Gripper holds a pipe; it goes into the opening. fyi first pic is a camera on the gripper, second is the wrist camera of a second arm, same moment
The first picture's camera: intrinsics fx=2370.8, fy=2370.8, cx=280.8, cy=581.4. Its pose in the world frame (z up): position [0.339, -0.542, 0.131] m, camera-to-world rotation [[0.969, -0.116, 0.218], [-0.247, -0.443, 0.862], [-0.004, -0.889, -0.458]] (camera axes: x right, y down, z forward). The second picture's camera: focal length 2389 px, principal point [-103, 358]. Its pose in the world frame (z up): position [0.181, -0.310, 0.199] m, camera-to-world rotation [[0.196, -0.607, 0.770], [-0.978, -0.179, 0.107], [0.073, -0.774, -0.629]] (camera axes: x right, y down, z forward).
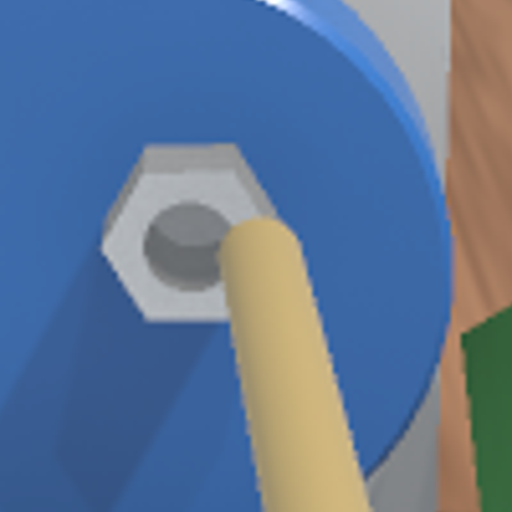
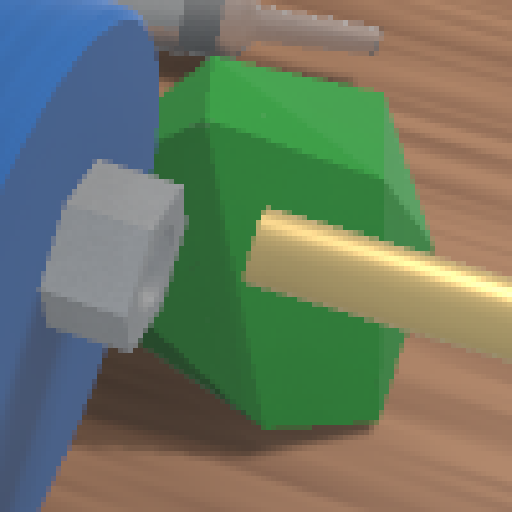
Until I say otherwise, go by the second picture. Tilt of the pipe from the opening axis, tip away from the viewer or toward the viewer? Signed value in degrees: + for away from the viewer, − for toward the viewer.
-5
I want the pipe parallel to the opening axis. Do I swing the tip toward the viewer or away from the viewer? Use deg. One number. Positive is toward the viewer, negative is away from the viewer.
-5
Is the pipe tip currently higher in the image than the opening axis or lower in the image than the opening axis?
higher
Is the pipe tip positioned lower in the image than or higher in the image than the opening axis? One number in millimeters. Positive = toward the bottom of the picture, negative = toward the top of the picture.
-5.9
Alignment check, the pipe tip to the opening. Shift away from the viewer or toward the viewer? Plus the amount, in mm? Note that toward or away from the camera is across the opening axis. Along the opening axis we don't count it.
toward, 4.8 mm
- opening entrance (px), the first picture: [190, 247]
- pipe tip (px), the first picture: [259, 256]
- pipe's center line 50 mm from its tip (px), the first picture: [307, 471]
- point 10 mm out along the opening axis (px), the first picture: [188, 280]
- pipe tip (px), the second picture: [255, 244]
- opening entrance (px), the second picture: [156, 270]
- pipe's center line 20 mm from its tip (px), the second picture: [437, 298]
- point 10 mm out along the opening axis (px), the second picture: [245, 299]
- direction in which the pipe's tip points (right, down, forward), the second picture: [-0.93, -0.30, 0.21]
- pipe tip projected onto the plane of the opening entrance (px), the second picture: [182, 221]
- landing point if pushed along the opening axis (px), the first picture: [259, 230]
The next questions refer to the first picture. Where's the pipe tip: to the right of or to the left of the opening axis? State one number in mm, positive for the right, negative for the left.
7.2
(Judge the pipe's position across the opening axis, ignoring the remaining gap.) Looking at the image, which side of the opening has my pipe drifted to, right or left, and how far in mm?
Right, 7.2 mm
